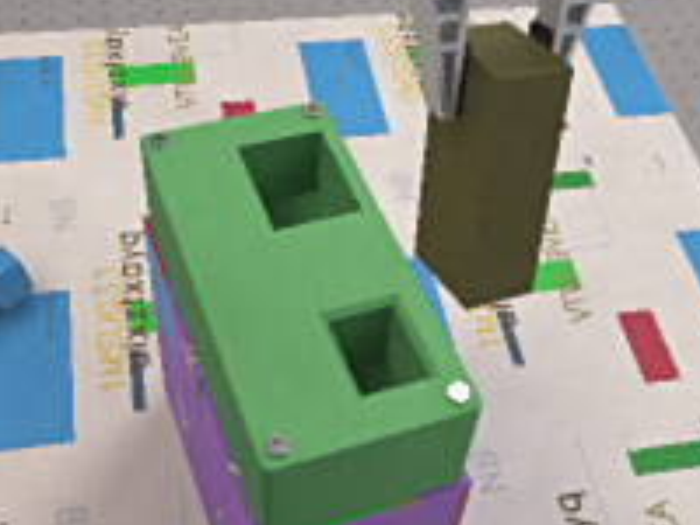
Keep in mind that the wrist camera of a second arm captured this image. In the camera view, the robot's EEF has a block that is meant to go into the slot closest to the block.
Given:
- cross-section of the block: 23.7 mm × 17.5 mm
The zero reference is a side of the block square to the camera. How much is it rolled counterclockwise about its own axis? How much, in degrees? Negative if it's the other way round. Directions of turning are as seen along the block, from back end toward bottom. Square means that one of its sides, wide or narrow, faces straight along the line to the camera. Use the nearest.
+36

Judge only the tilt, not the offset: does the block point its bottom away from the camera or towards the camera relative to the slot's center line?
towards

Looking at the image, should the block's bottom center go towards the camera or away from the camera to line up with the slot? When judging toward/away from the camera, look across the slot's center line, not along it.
away
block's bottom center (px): [471, 275]
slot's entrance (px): [378, 344]
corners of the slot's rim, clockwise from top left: [327, 316], [394, 299], [431, 372], [361, 392]
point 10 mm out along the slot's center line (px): [381, 321]
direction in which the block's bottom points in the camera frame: [-0.07, 0.80, 0.60]
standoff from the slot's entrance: 43 mm
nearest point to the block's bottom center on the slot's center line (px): [394, 233]
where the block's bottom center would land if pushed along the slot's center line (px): [446, 383]
